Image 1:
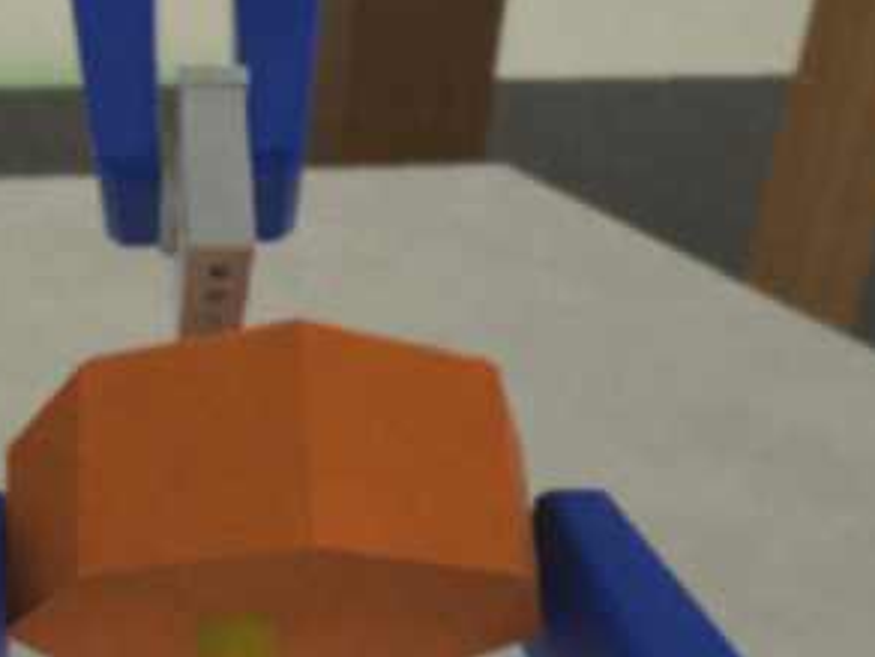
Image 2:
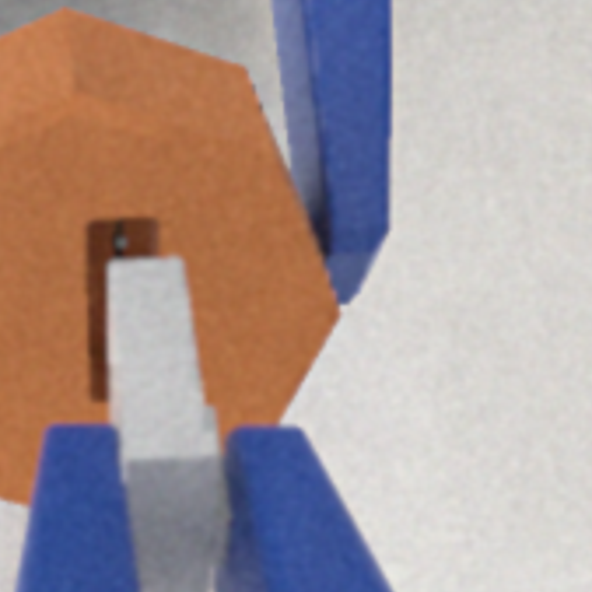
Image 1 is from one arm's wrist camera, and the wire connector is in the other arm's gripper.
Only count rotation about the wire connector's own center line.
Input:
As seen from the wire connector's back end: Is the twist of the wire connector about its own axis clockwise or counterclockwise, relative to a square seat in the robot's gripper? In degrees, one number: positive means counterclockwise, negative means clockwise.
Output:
5
